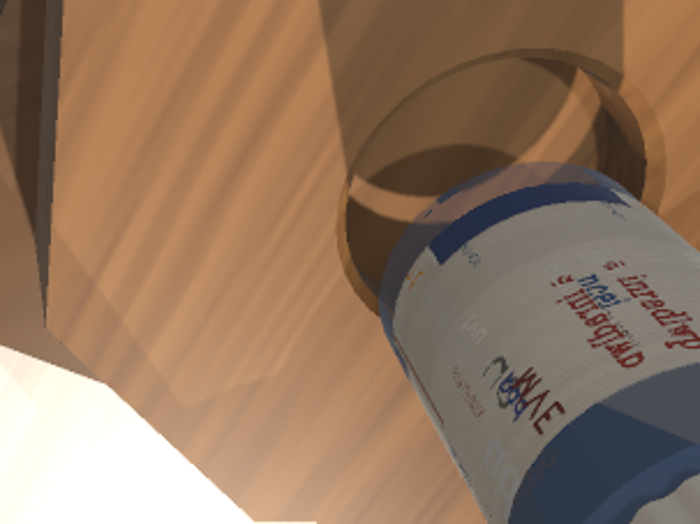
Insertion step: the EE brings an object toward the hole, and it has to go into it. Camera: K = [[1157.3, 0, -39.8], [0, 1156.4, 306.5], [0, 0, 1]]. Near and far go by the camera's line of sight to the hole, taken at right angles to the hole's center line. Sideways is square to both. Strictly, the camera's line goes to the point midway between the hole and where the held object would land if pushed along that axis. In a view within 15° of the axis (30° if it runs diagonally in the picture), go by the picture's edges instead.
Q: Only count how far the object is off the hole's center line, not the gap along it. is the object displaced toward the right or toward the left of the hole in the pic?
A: toward the left

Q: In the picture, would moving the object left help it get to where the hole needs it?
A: No

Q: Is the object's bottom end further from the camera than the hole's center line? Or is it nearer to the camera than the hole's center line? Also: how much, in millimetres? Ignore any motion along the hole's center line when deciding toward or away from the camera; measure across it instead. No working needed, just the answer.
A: 5 mm further

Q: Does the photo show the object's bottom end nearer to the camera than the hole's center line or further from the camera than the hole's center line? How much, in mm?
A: 5 mm further

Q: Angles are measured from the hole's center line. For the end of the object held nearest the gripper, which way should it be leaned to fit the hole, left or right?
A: right

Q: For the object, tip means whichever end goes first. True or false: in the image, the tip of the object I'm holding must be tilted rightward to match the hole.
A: False
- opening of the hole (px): (498, 206)
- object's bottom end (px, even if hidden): (508, 276)
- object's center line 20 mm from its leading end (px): (581, 368)
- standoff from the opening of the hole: 4 mm
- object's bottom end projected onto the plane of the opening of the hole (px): (492, 259)
